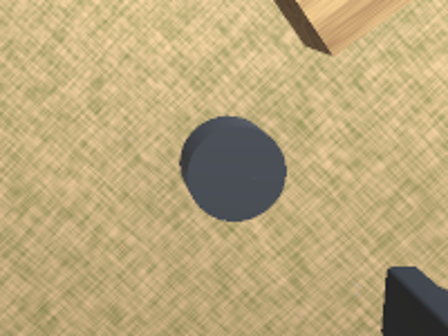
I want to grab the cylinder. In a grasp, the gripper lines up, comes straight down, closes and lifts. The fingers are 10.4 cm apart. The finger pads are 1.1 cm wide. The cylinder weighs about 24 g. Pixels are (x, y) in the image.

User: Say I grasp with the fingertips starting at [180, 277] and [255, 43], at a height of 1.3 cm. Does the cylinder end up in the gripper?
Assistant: Yes
